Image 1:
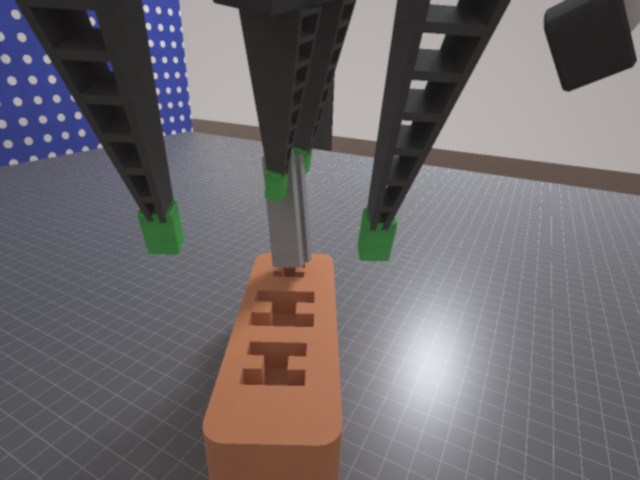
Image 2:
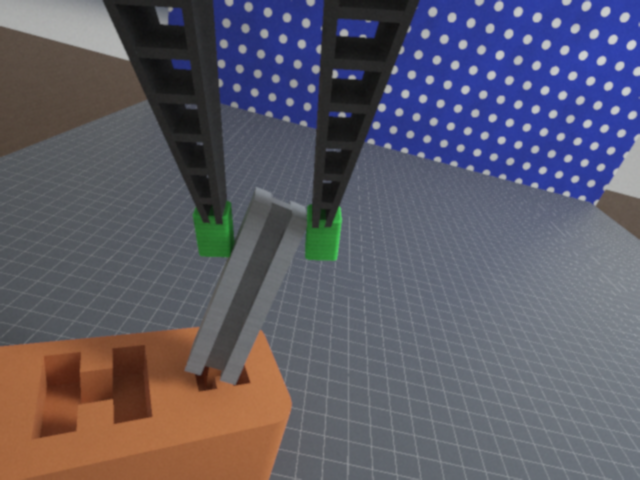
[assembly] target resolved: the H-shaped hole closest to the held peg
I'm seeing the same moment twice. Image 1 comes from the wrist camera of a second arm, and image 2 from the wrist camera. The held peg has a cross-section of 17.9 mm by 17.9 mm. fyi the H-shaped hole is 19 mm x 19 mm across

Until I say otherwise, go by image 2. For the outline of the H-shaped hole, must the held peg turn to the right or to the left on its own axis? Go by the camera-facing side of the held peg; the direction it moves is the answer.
Right
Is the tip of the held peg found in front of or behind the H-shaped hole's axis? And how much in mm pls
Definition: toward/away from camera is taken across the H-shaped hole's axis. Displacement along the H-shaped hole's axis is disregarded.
3.4 mm in front
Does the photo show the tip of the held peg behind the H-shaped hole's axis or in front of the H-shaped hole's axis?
In front
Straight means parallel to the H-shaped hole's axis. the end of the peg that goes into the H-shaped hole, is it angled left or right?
left
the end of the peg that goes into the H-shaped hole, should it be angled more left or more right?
right
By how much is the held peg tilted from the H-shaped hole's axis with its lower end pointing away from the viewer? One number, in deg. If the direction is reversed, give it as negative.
-10
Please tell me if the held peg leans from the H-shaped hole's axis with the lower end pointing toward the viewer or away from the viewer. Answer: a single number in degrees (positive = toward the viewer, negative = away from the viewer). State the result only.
10
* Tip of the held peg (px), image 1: (292, 263)
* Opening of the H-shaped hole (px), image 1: (289, 269)
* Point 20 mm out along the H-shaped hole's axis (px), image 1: (289, 240)
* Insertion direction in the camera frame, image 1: [-0.03, 0.91, 0.42]
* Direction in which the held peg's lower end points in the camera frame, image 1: [0.07, 0.98, 0.19]
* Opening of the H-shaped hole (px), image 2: (220, 367)
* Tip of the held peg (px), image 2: (213, 361)
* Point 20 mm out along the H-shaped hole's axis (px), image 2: (227, 327)
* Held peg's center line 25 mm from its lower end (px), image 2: (238, 304)
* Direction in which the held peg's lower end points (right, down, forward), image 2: [-0.41, 0.87, 0.27]
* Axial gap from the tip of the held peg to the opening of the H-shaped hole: 6.1 mm
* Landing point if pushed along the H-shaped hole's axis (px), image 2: (211, 373)
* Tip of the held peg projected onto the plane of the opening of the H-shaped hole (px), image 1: (292, 272)
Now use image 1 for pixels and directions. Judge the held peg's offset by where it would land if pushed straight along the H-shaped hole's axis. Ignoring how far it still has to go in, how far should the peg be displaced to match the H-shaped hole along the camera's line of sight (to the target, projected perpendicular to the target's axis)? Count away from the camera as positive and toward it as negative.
+3.8 mm
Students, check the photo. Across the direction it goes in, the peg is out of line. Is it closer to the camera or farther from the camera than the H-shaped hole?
Closer
